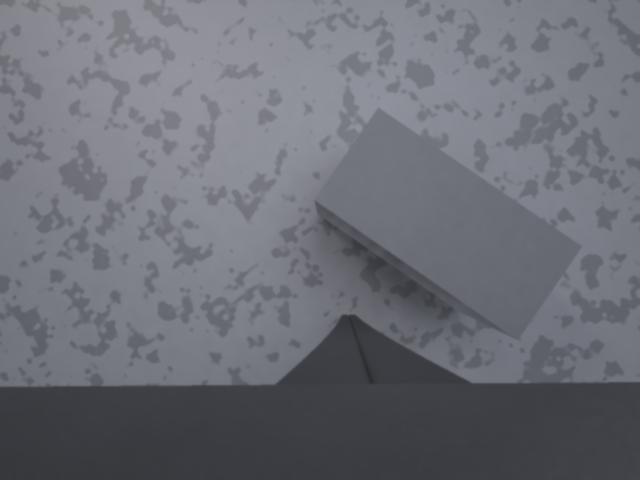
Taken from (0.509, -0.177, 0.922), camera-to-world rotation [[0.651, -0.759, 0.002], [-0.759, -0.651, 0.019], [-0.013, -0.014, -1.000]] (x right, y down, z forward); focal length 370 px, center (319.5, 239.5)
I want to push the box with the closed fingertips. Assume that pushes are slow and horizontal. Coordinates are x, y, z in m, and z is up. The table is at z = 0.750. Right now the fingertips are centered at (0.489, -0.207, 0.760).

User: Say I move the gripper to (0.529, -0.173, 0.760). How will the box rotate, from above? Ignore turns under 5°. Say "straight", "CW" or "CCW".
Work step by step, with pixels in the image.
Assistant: The push goes from (348, 325) to (347, 205).
In the image, it goes mostly up.
The center of mass is at (425, 227). Projected to the push's height, it's at (415, 228).
The push's line passes left of the center of mass.
Pushing up, left of the center of mass, turns it clockwise.
Answer: CW

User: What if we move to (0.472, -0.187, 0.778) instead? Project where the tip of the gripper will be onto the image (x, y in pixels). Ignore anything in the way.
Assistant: (283, 335)
